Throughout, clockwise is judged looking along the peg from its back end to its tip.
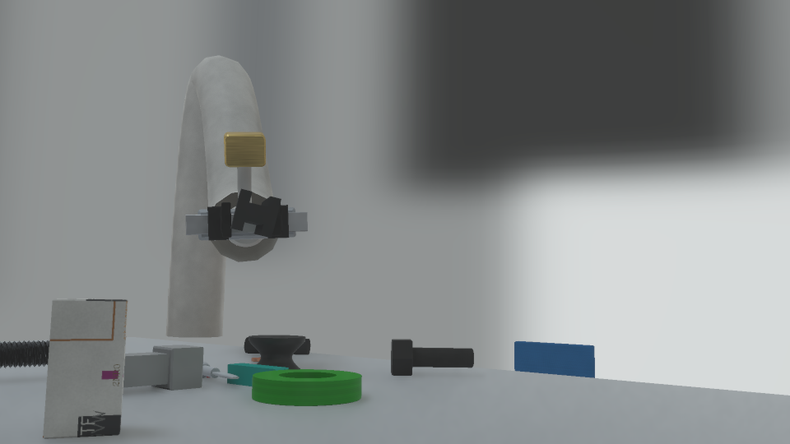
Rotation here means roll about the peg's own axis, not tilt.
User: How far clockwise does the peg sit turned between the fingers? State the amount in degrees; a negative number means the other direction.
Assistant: -16
